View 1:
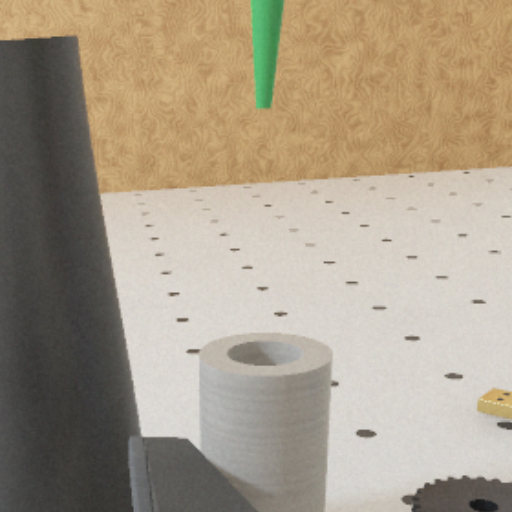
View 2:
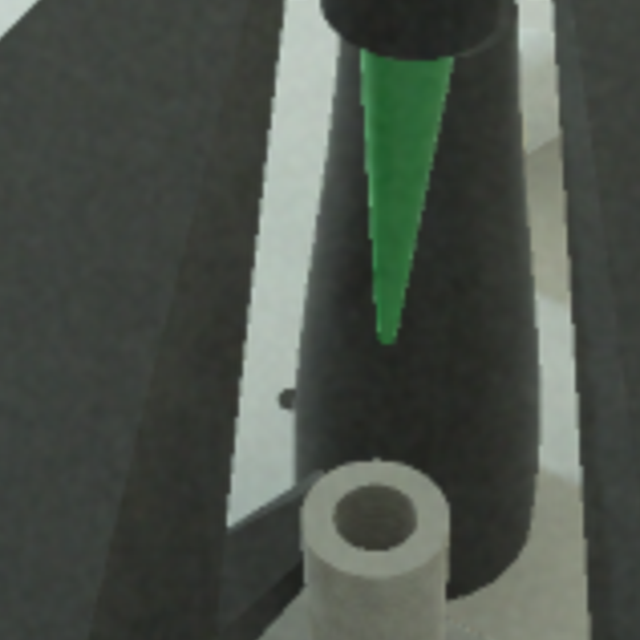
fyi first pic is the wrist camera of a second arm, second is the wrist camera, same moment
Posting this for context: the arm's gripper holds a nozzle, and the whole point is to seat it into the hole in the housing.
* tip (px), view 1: [263, 108]
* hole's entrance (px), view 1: [264, 352]
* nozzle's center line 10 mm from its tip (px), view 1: [266, 29]
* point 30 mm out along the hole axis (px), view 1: [268, 148]
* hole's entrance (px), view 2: [375, 517]
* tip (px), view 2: [386, 337]
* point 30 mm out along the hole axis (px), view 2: [375, 375]
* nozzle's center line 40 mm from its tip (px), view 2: [405, 78]
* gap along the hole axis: 35.1 mm
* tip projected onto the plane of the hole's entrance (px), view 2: [385, 508]
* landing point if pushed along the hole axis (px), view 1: [259, 348]
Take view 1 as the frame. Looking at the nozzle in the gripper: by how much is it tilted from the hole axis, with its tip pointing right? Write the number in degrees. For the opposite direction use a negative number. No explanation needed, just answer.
-1.2
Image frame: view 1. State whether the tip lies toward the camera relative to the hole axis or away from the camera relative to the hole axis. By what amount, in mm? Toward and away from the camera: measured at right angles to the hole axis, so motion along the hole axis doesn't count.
away, 1.9 mm
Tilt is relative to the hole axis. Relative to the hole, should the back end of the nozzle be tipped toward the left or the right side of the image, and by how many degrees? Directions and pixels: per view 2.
Toward the left side, 2.2 degrees
